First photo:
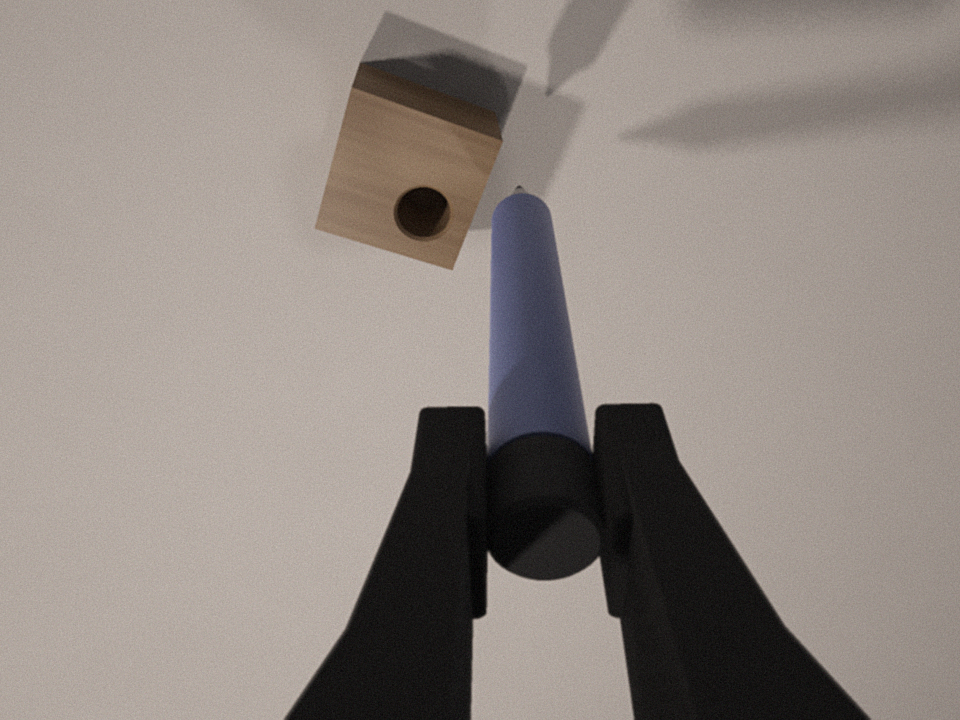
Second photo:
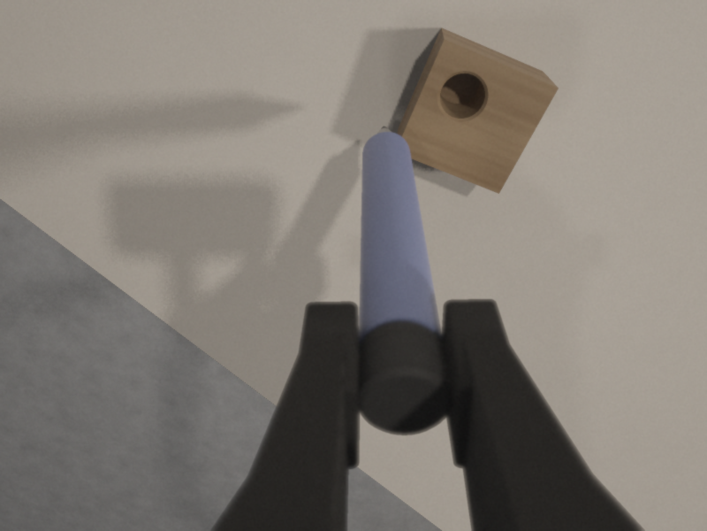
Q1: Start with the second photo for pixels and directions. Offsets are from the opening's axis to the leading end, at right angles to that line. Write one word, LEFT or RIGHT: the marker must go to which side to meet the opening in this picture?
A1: RIGHT
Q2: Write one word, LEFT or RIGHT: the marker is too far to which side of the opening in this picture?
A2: LEFT
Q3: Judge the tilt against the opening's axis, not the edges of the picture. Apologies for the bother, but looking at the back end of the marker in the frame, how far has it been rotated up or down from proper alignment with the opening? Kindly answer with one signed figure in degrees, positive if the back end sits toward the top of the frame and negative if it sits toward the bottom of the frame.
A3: -2°
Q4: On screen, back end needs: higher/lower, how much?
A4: Higher, 2°
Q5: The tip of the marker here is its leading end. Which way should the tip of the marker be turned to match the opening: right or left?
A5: Right
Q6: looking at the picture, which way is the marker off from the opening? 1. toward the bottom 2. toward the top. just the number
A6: 1
